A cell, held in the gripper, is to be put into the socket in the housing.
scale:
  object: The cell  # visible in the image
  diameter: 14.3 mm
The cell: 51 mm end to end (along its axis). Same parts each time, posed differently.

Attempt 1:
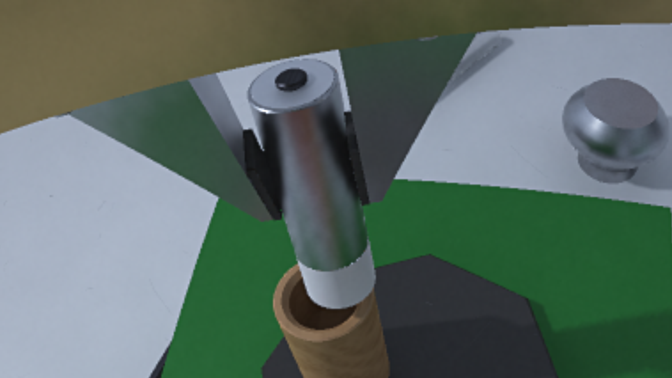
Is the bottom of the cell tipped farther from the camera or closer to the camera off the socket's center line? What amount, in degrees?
6° closer

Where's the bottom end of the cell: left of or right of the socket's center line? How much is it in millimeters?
4.4 mm right

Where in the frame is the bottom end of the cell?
(341, 281)

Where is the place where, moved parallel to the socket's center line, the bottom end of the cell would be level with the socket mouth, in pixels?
(344, 292)

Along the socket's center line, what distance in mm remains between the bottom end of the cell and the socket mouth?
4.3 mm

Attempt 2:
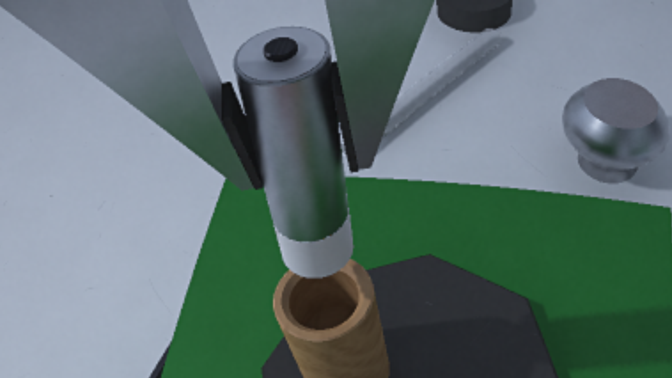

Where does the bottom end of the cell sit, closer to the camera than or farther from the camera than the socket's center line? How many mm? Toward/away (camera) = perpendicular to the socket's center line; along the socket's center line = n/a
3.4 mm farther

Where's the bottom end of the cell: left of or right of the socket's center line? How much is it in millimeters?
1.8 mm right

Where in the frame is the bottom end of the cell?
(317, 249)

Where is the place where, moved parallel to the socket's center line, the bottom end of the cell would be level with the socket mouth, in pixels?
(327, 280)

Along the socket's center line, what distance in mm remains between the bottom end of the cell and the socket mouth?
11.3 mm

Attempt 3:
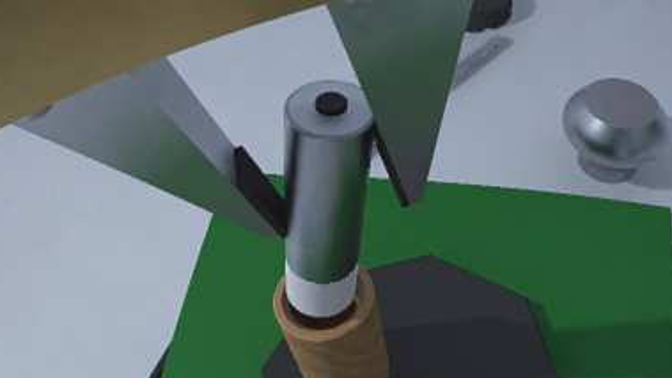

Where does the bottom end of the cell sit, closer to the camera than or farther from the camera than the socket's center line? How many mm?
0.2 mm farther

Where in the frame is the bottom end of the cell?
(320, 288)

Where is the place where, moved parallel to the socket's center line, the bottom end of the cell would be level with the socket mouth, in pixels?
(322, 294)

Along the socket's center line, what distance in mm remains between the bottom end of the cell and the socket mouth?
2.2 mm

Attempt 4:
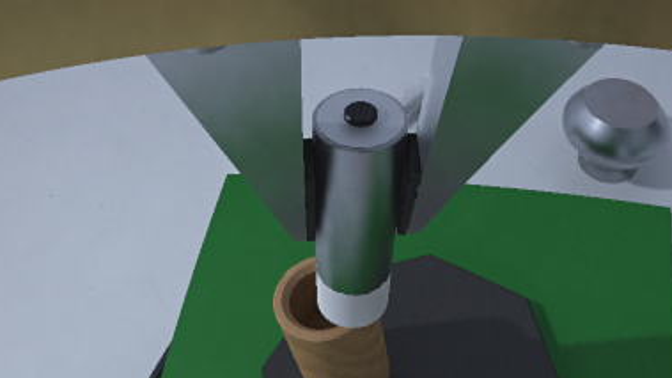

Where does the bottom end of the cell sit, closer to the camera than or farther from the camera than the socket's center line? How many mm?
4.8 mm closer

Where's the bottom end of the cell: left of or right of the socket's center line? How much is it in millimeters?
5.7 mm right

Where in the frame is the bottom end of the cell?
(352, 298)

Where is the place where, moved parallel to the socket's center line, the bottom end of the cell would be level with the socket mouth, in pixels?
(354, 306)

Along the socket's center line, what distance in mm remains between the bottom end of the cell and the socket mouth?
2.9 mm

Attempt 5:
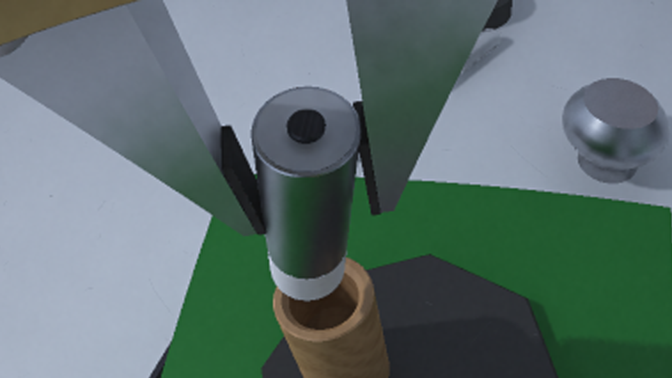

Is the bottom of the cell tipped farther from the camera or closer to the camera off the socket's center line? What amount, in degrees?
16° farther

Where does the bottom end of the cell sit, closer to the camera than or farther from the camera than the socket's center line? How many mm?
1.4 mm closer

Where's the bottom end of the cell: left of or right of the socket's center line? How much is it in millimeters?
1.0 mm left

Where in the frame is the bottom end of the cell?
(307, 266)

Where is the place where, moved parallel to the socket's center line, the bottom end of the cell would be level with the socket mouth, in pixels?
(319, 302)

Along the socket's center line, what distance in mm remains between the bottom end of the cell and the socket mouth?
13.5 mm

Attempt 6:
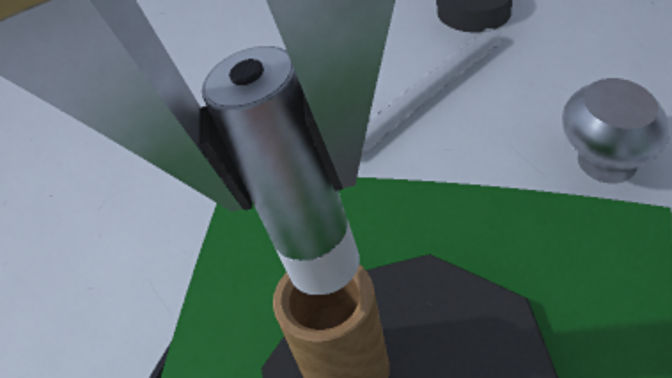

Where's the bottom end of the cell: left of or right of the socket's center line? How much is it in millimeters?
2.1 mm right

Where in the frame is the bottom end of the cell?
(324, 265)

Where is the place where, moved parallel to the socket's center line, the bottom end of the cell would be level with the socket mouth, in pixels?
(332, 294)

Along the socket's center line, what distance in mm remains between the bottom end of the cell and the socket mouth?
10.8 mm

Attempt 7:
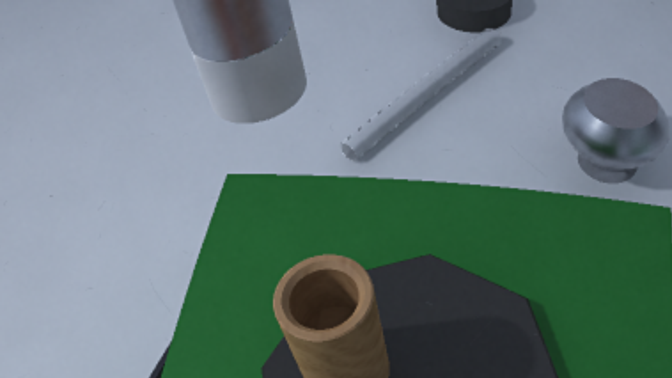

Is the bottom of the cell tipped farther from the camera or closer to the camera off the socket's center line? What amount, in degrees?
0°

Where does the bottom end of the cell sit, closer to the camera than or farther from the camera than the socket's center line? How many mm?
0.0 mm

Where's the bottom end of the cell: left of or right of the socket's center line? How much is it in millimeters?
0.0 mm

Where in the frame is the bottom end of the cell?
(259, 91)

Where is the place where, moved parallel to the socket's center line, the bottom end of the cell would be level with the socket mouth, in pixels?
(322, 295)

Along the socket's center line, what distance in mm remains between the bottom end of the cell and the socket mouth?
57.4 mm

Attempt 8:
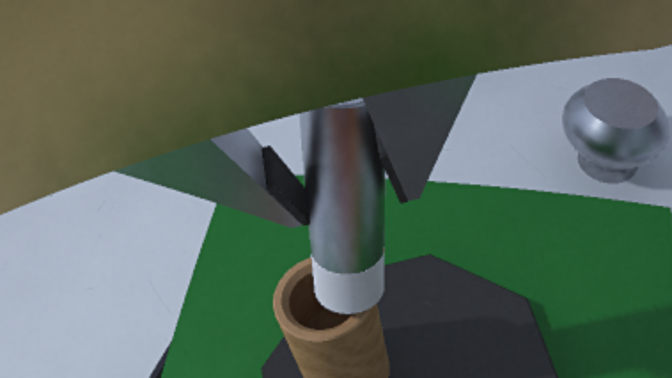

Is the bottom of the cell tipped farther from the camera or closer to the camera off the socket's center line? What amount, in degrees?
7° closer

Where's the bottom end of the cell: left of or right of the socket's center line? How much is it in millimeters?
5.7 mm right

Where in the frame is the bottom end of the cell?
(349, 288)

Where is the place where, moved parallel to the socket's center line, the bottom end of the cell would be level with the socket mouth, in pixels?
(350, 292)

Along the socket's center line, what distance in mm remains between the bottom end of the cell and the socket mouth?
1.3 mm
